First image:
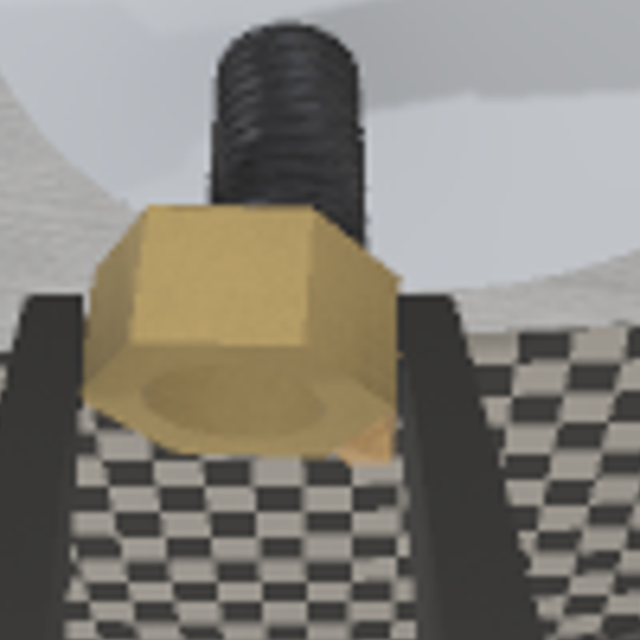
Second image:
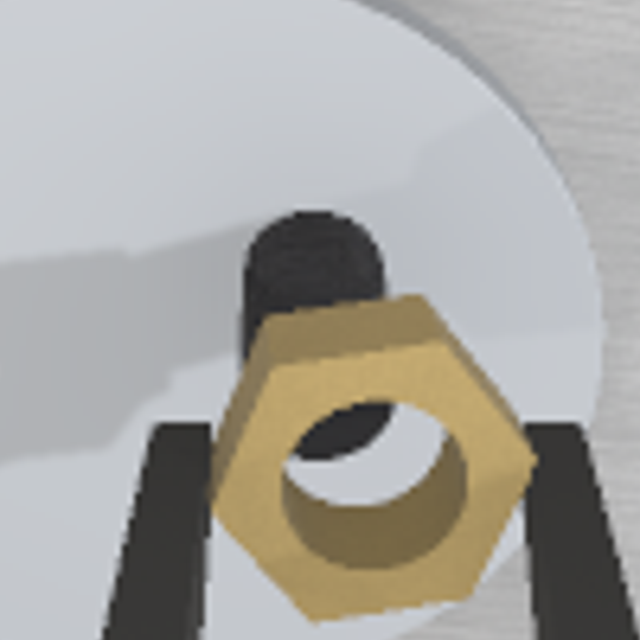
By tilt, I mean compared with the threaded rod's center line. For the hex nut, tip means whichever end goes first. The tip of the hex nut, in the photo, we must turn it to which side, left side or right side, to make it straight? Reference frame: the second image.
right
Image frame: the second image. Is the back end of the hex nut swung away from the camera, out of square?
No
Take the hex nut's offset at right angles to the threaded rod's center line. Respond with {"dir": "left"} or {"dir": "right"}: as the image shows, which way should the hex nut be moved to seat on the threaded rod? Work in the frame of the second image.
{"dir": "left"}
